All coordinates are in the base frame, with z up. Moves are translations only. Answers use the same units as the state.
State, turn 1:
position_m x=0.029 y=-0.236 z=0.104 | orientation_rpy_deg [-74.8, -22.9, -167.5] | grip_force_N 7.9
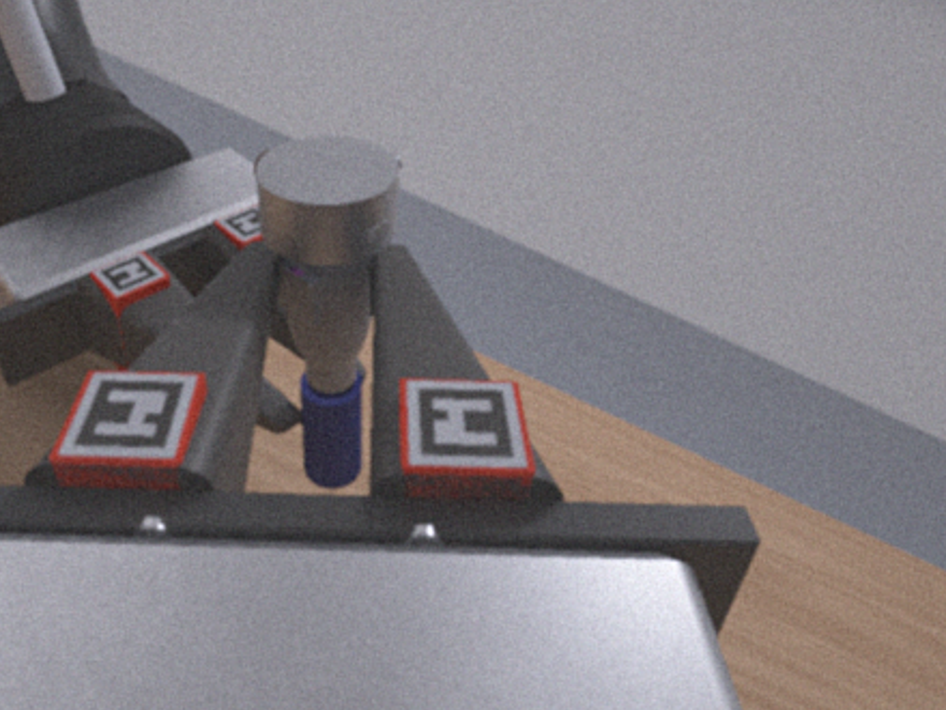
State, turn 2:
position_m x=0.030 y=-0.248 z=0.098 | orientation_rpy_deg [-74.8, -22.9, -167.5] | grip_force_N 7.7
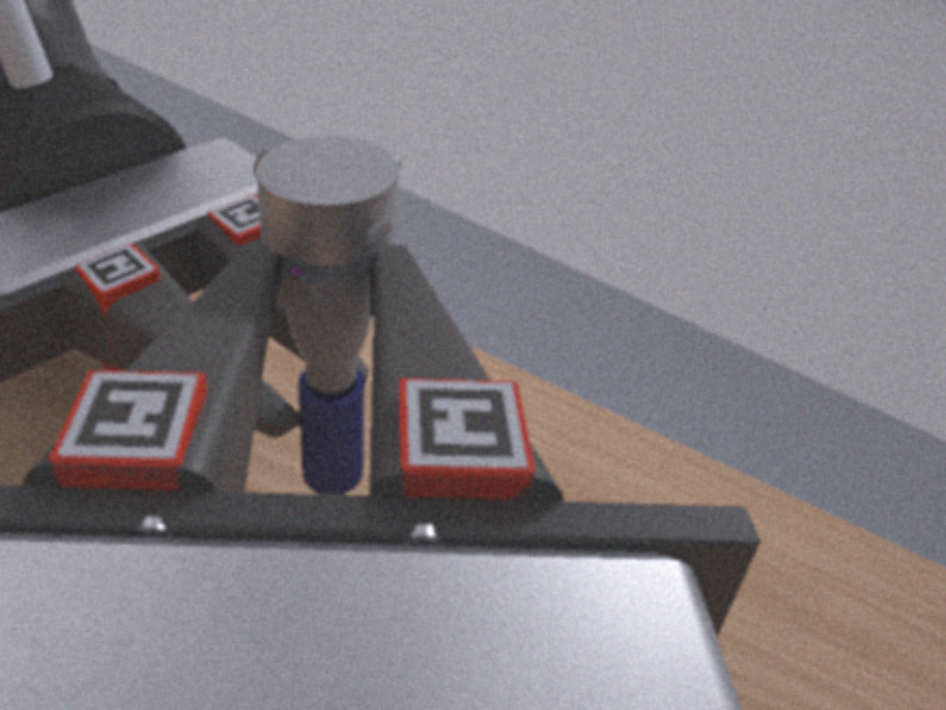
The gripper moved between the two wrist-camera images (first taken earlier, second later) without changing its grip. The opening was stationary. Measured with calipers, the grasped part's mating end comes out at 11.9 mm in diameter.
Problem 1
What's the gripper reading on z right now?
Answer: 0.098
